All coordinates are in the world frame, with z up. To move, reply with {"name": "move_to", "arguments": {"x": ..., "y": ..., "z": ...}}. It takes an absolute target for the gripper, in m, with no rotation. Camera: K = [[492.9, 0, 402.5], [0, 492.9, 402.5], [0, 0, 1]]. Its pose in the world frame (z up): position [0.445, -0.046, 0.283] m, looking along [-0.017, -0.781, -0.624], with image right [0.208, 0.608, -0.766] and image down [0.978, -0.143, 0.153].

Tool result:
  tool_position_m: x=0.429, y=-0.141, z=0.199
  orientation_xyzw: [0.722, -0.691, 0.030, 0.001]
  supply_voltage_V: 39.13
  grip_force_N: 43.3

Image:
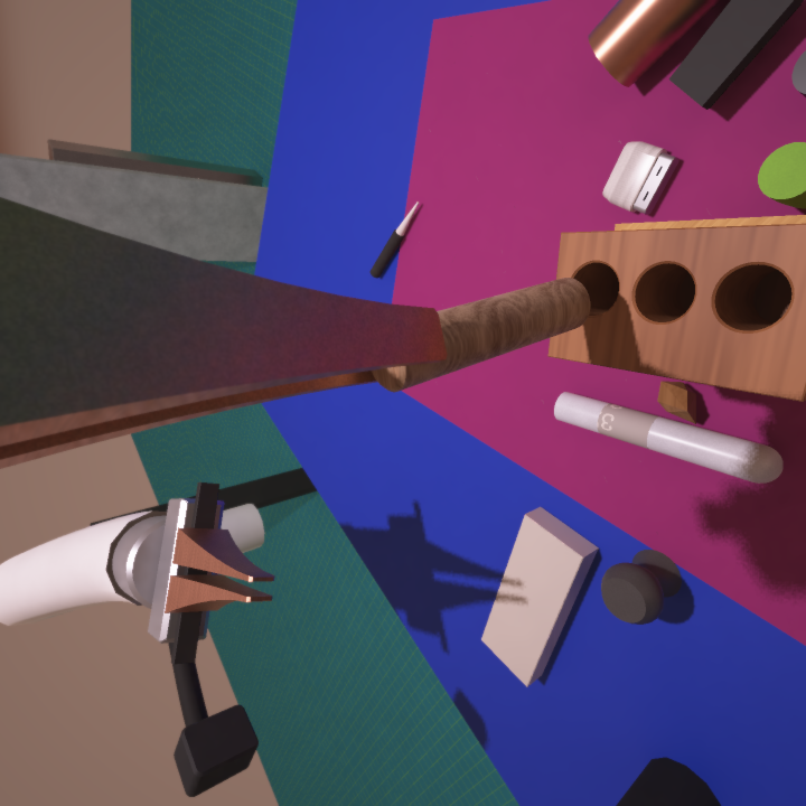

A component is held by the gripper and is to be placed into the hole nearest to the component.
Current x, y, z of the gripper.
x=0.429, y=-0.141, z=0.199

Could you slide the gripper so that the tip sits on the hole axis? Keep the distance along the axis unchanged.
{"name": "move_to", "arguments": {"x": 0.425, "y": -0.141, "z": 0.199}}

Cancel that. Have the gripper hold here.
{"name": "move_to", "arguments": {"x": 0.429, "y": -0.141, "z": 0.199}}
